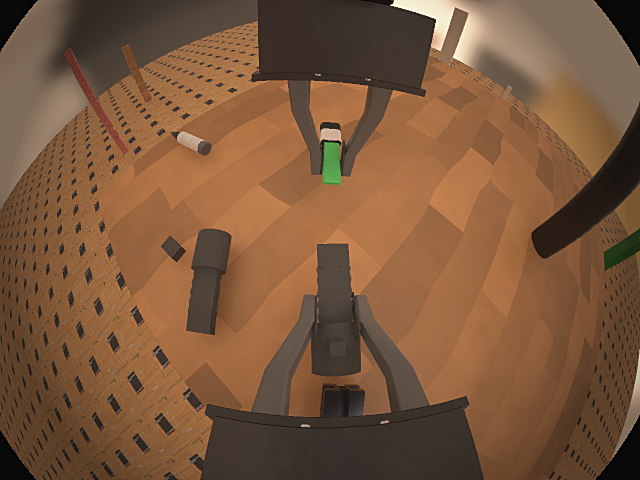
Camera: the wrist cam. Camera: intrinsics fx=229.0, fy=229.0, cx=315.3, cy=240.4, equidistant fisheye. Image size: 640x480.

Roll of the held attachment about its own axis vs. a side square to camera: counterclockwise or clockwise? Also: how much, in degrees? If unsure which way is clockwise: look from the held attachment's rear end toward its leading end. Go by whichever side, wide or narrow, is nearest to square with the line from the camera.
Clockwise, 4°
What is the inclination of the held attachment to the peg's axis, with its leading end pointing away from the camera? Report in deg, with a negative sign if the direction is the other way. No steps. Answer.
0
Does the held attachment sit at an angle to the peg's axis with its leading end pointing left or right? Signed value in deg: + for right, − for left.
-2
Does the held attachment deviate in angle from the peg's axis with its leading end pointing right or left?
Left
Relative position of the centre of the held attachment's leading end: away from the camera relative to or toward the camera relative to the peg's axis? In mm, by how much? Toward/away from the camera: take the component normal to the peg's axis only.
Toward, 2 mm
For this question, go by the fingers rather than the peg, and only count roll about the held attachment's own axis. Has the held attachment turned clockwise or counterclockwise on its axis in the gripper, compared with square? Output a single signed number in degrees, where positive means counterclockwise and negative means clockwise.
+1
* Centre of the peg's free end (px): (331, 183)
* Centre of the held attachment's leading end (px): (332, 246)
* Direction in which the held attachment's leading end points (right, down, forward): [-0.02, -0.94, 0.33]
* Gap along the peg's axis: 57 mm
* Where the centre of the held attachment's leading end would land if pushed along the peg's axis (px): (331, 182)
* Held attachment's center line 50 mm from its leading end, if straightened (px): (332, 313)
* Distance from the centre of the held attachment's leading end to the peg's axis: 2 mm
